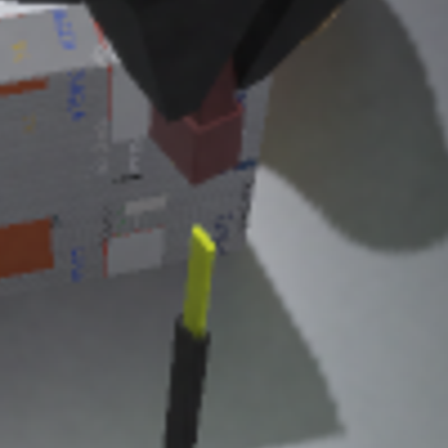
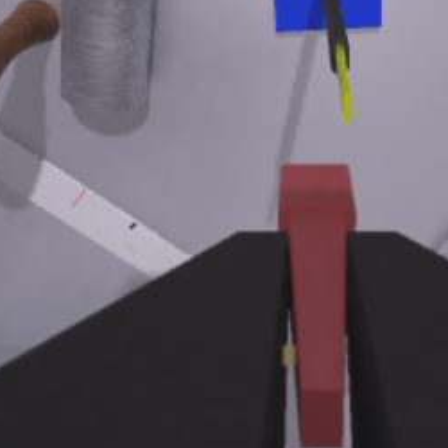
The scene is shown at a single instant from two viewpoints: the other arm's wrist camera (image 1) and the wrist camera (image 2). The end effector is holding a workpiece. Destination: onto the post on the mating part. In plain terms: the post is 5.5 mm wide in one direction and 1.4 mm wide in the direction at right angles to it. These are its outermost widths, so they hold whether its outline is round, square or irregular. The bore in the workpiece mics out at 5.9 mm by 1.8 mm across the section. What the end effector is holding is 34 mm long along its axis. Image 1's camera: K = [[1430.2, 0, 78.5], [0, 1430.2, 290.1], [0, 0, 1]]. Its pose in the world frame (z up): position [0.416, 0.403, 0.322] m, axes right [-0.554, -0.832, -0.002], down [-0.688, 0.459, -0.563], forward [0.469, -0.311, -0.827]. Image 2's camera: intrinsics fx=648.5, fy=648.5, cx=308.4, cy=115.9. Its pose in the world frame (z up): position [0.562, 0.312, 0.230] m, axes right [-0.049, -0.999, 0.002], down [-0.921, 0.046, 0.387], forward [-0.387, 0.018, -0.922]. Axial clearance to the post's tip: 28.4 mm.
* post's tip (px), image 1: [203, 238]
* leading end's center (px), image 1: [193, 150]
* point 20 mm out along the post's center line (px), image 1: [213, 161]
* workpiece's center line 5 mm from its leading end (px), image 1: [195, 127]
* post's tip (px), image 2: [347, 107]
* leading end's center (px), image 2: [315, 208]
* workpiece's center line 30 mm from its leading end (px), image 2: [320, 380]
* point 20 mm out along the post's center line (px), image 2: [355, 162]
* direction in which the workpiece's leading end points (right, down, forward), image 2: [-0.01, -0.34, 0.94]
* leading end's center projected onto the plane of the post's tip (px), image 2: [313, 119]
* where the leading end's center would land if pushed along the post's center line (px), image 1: [182, 261]

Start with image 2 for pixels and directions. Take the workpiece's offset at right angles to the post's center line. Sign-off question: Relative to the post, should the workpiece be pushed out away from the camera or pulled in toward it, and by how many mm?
In toward the camera, 2 mm

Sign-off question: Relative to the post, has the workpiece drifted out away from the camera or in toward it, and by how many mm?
Out away from the camera, 2 mm

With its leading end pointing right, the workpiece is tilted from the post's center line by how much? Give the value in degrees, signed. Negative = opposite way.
-1

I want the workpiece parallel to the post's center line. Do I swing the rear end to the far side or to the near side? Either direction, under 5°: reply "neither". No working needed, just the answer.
neither

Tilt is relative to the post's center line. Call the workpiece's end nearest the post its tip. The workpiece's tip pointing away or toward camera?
away

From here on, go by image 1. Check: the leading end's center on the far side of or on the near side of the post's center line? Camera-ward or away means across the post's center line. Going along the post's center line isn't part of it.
near side

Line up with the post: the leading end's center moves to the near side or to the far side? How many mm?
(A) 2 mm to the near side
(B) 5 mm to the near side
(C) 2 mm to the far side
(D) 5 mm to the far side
D

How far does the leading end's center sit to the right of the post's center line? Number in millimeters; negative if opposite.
-3

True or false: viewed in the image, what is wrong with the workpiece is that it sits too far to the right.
False
